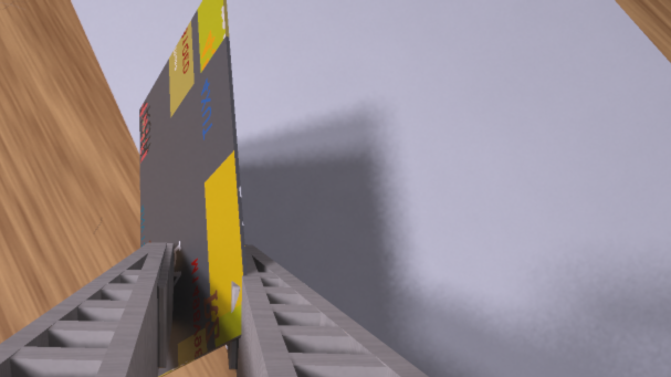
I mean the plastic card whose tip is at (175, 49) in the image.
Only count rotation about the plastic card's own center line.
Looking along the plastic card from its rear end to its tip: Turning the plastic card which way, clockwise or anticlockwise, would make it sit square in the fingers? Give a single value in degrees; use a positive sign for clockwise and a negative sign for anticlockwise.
-25

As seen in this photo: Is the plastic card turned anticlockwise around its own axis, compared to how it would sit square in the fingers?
No

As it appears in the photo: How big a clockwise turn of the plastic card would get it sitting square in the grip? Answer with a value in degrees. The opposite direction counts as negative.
-25
